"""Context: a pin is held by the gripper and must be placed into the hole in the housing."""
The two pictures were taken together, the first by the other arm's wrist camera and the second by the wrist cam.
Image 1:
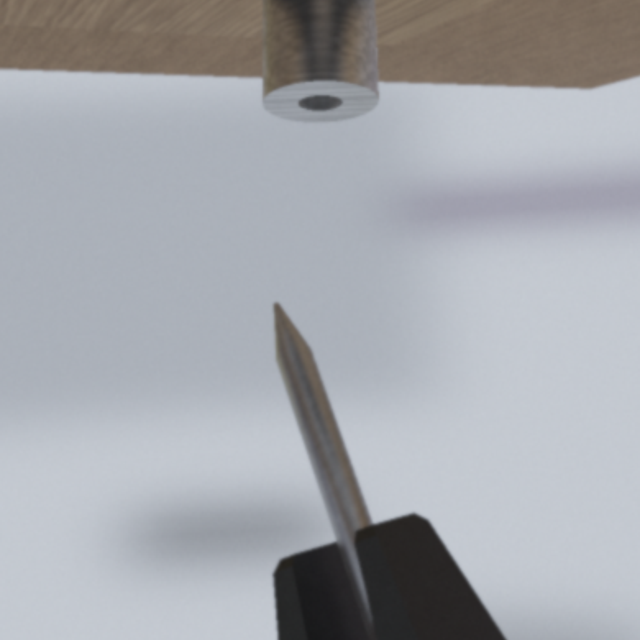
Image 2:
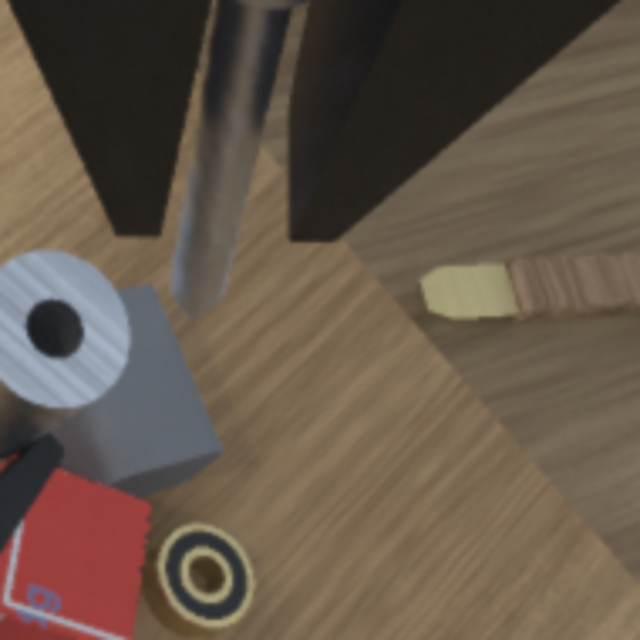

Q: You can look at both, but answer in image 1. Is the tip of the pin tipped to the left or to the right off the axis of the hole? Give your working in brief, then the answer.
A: Tip at [275, 303]
20 mm back along its center line: [348, 513]
If it were straight, that would be at [277, 524]
The difference has a component of 71.0 px to the right
At about 11.31 px/mm, that's 71.0 / 11.31 = 6.3 mm
Its tail end leans asin(6.3 / 20) = 18° that way, so its tip points to the left
=> Left
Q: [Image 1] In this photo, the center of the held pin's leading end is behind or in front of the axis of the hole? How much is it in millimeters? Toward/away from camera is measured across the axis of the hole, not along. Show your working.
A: Image 1: tip at [275, 303], hole at [320, 103]
Image 2: tip at [191, 318], hole at [55, 329]
Let g be the gap along the axis, d the offset away from image 1's camera, and s the offset to the right in image 1
s ≈ -4.7 mm
In image 1 it looks 19.0 mm out along the axis: 0.94 g + 0.35 d + 0.01 s = 19.0
In image 2 it looks 7.3 mm out along the axis: 0.44 g + 0.89 d - 0.11 s = 7.3
Solving: g = 21.4 mm, d = -2.9 mm
=> In front, 2.9 mm
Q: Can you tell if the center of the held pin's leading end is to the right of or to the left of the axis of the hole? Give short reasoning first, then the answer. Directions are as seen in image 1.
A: Tip at [275, 303], hole at [320, 103]
Gap along the axis ≈ 21.5 mm
Pushed straight in, it lands at [274, 93]
Its miss has a component of 45.6 px to the left
Scale that way ≈ 9.68 px/mm
Offset = 45.6 / 9.68 = 4.7 mm
=> Left
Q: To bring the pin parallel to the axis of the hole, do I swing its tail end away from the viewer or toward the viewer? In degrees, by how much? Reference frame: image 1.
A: Away, 9°
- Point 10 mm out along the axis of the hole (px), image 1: [322, 195]
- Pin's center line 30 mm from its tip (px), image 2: [240, 72]
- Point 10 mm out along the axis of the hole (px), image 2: [103, 288]
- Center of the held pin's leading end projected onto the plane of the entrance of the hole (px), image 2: [75, 400]
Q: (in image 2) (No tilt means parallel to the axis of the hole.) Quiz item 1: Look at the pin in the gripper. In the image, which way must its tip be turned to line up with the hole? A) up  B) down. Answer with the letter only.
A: A
